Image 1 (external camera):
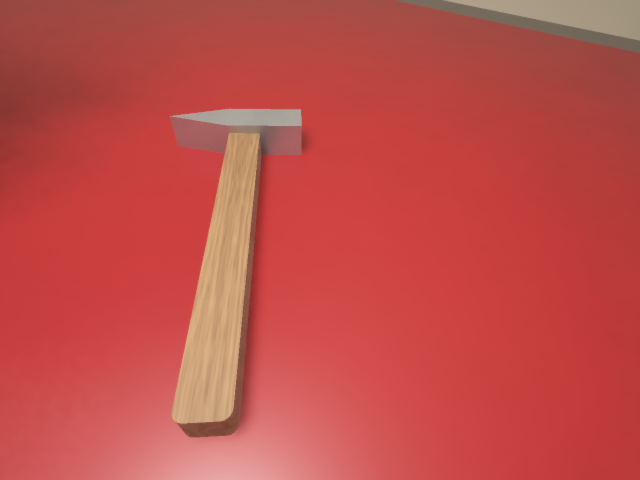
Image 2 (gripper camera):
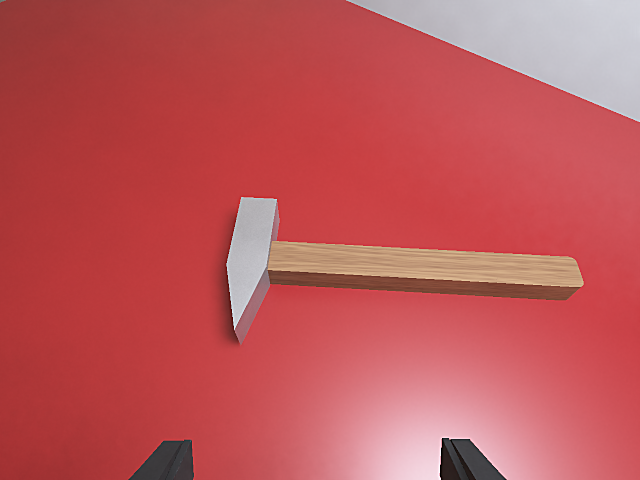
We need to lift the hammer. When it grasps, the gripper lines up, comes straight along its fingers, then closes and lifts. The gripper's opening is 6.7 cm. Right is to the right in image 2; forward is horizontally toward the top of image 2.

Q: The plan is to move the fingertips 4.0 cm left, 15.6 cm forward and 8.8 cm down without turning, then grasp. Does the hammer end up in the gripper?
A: Yes.
